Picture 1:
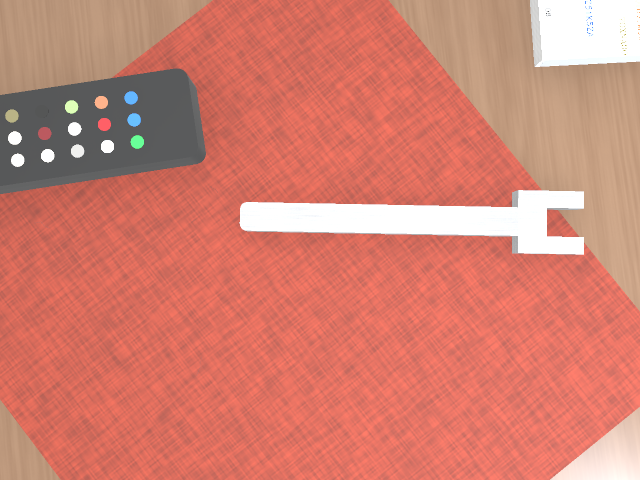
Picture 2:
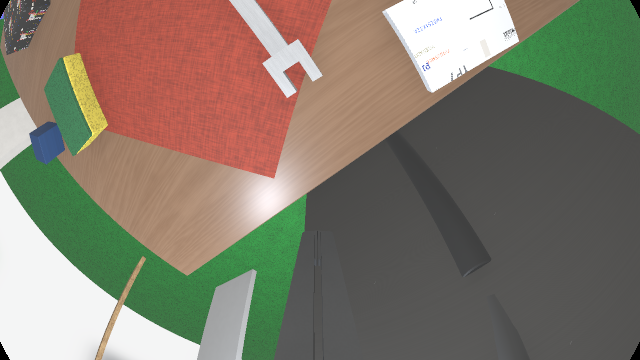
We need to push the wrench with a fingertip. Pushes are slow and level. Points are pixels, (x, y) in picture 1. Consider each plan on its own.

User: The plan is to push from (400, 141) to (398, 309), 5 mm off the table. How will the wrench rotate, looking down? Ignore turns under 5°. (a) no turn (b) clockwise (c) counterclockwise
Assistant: c

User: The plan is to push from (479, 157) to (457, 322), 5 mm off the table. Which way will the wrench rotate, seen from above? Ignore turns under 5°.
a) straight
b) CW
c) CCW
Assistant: b

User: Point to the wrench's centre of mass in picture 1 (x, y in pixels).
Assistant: (426, 220)
